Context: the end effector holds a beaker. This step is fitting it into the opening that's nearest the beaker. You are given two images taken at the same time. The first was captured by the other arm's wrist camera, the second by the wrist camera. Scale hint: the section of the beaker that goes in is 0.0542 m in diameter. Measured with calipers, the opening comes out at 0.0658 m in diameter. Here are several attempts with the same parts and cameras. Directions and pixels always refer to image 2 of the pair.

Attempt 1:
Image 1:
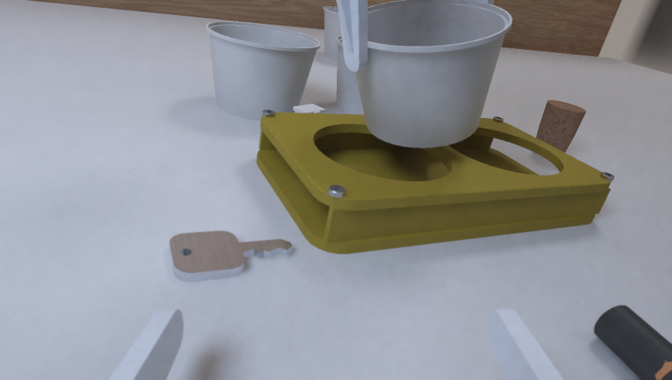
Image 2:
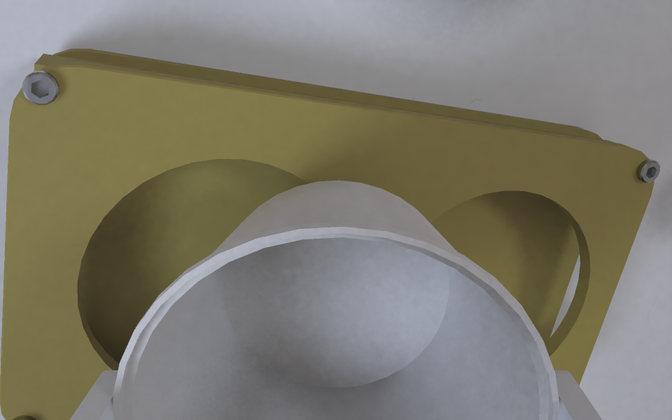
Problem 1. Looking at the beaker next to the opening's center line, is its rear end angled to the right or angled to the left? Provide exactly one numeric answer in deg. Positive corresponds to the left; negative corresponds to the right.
+15
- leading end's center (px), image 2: [336, 291]
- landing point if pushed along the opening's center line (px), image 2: [321, 267]
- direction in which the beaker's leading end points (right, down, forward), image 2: [0.00, -0.35, 0.94]
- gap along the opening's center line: 12.3 mm

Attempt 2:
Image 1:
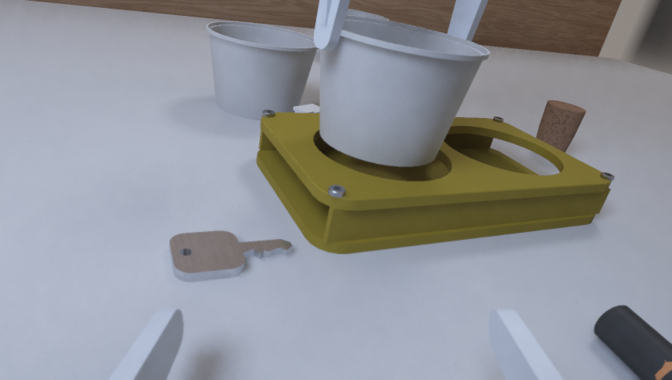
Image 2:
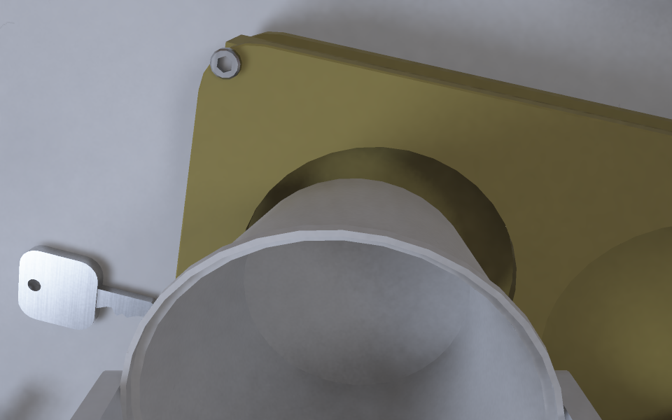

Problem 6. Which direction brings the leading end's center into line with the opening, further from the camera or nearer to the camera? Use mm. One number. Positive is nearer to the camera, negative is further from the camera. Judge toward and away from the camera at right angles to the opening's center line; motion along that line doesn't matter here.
+0.4

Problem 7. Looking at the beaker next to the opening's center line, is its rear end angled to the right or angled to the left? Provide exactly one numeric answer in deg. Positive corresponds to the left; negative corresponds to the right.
0
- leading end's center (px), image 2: [355, 288]
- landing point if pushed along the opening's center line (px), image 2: [356, 279]
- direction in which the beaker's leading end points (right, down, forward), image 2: [0.10, -0.37, 0.93]
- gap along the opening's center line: 4.6 mm

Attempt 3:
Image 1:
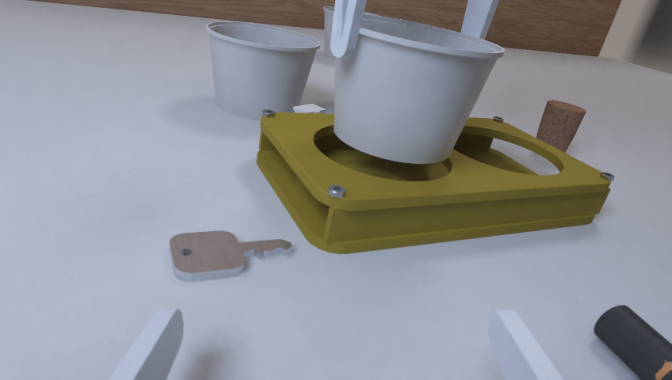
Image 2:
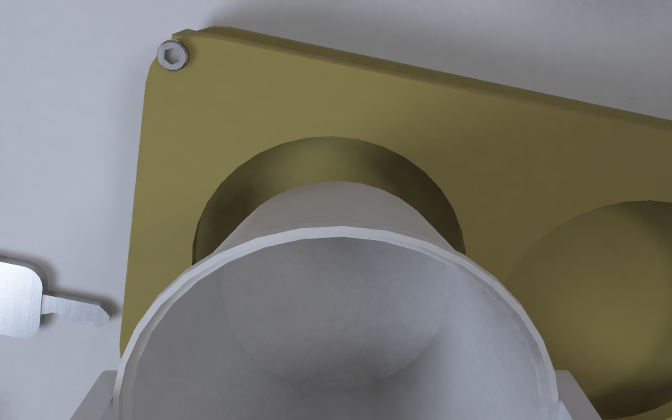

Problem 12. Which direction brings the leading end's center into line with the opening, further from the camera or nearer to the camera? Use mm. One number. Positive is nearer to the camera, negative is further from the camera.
+2.6

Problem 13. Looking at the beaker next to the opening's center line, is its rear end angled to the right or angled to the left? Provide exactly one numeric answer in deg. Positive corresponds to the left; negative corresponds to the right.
0
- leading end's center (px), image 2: [335, 291]
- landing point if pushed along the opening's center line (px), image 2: [335, 279]
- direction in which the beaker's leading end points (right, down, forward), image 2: [0.00, -0.35, 0.94]
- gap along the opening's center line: 6.2 mm

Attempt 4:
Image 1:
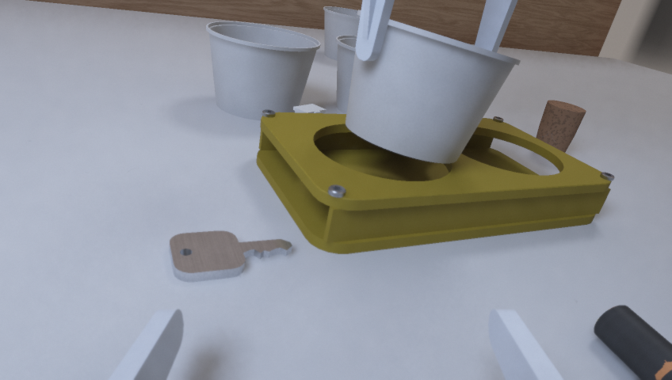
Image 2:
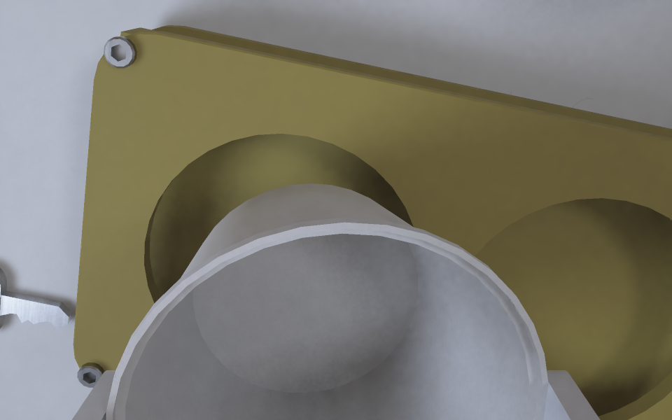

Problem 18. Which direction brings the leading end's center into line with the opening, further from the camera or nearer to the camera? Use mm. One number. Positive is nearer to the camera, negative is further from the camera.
+3.0

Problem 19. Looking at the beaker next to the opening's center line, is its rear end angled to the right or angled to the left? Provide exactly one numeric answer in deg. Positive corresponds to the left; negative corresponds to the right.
-8
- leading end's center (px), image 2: [307, 294]
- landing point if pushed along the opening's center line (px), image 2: [308, 283]
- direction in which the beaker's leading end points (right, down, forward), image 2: [-0.14, -0.33, 0.93]
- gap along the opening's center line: 6.0 mm

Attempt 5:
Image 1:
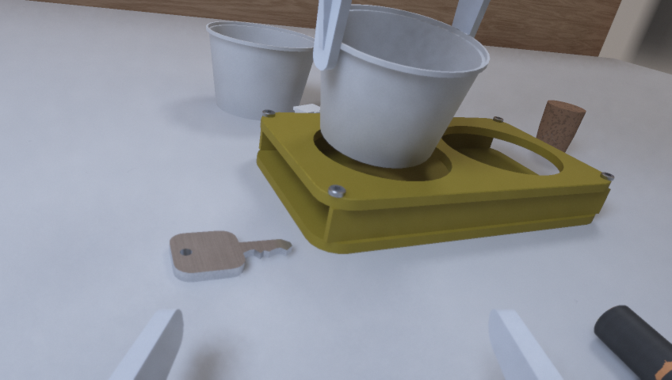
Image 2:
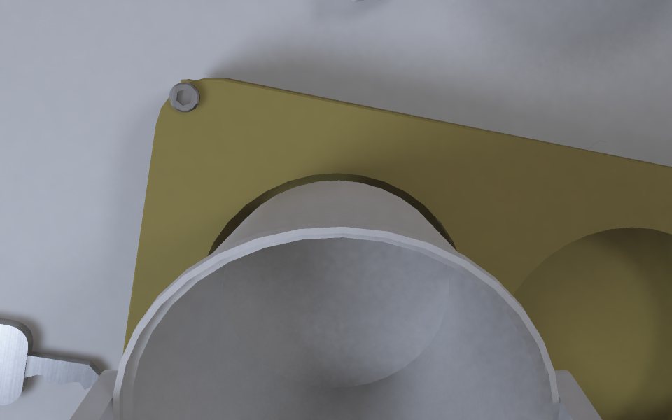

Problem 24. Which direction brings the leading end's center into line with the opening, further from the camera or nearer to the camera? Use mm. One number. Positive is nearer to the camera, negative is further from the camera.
-5.7

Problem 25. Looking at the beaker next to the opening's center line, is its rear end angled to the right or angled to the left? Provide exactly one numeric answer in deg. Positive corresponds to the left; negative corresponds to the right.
+8
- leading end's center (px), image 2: [336, 291]
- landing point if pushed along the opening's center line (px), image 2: [333, 284]
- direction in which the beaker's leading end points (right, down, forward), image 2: [0.00, -0.35, 0.94]
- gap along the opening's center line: 5.0 mm

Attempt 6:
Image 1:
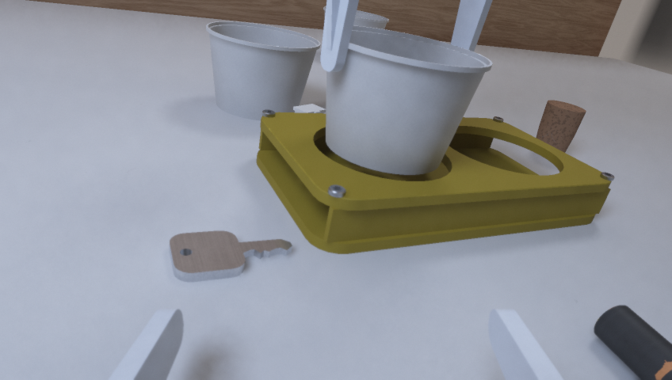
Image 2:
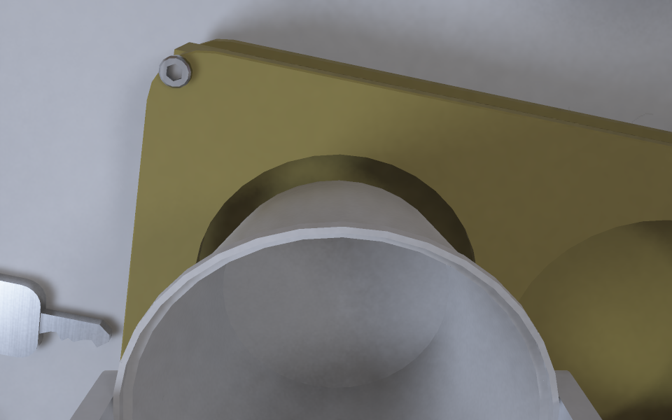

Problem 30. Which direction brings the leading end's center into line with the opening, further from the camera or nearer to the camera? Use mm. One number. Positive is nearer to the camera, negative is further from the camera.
0.0

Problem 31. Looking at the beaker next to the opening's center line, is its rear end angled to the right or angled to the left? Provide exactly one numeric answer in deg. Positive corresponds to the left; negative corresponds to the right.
0
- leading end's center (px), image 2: [336, 291]
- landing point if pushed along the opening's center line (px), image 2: [336, 290]
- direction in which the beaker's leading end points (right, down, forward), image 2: [0.00, -0.35, 0.94]
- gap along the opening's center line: 0.1 mm
